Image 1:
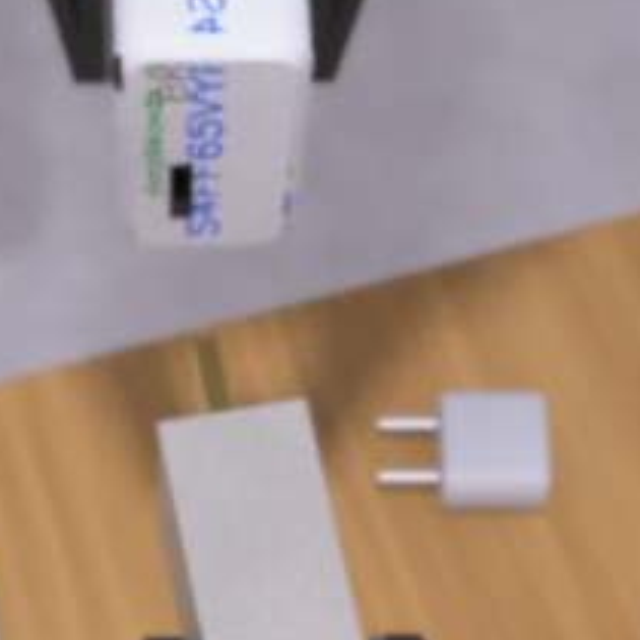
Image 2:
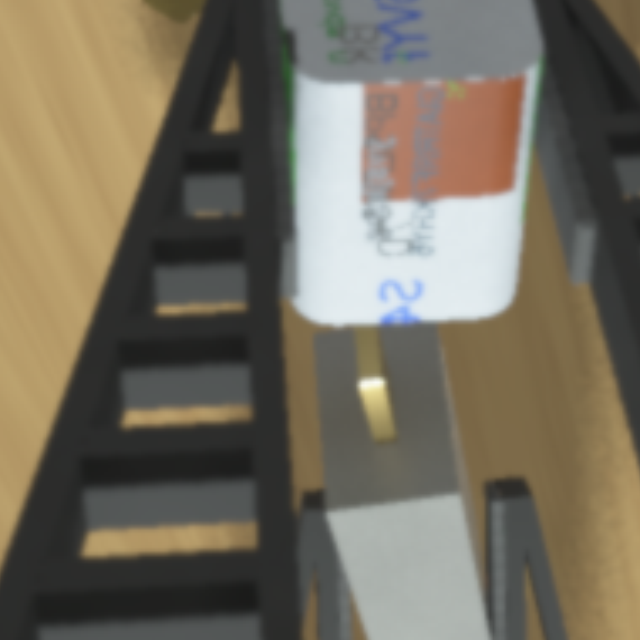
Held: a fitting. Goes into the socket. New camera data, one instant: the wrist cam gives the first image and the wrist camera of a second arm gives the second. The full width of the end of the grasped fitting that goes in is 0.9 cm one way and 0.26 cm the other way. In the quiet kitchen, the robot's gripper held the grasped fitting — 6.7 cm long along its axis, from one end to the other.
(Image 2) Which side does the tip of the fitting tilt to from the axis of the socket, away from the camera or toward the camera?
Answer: Toward
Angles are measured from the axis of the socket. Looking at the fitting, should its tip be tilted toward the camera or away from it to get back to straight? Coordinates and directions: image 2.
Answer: away
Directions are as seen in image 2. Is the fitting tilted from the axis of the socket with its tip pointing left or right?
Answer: Left
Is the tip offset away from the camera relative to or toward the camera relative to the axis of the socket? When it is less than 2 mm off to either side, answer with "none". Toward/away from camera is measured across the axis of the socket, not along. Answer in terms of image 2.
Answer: Toward
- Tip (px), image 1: (203, 356)
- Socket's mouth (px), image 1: (180, 192)
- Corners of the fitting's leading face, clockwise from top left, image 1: (193, 338), (215, 334), (212, 373), (191, 377)
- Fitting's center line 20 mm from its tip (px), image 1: (238, 518)
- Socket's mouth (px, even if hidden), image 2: (352, 171)
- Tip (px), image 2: (367, 349)
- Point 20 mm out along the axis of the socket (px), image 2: (350, 298)
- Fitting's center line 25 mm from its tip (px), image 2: (395, 458)
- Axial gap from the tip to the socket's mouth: 0.026 m
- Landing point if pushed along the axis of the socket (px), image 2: (372, 190)
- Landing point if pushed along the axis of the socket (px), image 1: (196, 174)
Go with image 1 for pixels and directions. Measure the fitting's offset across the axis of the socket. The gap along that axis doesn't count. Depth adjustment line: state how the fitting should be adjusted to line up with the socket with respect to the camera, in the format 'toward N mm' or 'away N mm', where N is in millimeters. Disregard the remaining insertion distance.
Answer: away 3 mm
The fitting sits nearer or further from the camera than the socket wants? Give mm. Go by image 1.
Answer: Nearer, 3 mm.
